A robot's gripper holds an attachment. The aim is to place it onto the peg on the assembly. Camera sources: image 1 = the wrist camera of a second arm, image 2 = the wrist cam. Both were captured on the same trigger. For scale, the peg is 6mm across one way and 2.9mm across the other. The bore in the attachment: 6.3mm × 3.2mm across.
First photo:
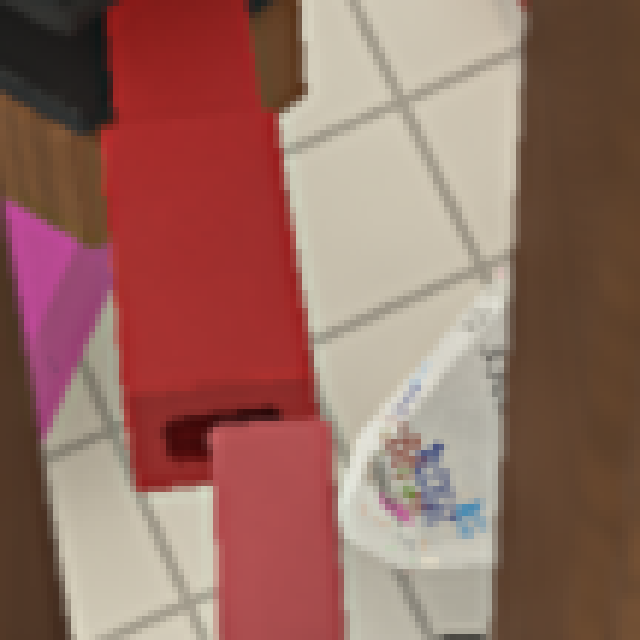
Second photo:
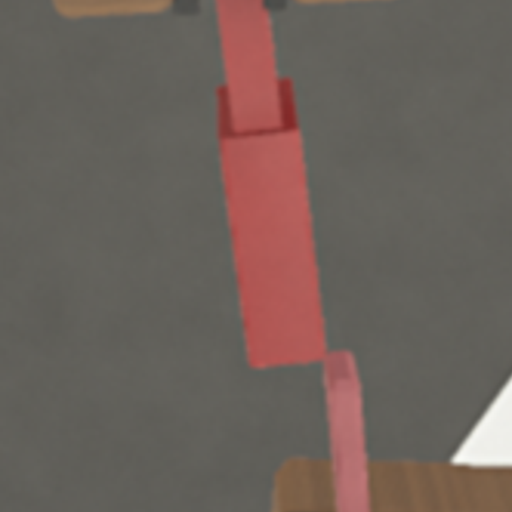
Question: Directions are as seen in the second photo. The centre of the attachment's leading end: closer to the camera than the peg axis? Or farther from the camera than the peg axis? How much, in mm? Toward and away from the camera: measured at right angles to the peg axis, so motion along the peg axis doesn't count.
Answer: closer, 2.8 mm

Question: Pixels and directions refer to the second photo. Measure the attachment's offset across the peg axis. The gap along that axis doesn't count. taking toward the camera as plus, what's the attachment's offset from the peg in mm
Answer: +2.8 mm

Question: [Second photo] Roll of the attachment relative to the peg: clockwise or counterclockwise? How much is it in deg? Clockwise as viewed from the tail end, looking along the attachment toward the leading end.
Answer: clockwise, 2°

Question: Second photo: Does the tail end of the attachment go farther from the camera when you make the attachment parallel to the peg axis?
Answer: yes
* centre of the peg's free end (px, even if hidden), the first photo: (272, 434)
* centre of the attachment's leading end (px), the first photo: (224, 435)
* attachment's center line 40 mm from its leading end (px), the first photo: (177, 19)
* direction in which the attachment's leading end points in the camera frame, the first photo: [0.09, 0.77, -0.64]
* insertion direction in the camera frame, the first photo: [0.04, 0.79, -0.61]
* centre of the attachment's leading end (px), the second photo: (285, 331)
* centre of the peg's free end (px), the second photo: (340, 365)
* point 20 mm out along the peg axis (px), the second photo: (324, 181)
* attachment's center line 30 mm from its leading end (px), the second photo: (248, 47)
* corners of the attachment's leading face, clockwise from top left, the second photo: (246, 303), (317, 295), (326, 361), (250, 370)
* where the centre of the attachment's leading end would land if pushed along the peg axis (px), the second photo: (290, 386)
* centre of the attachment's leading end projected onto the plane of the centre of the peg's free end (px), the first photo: (226, 514)
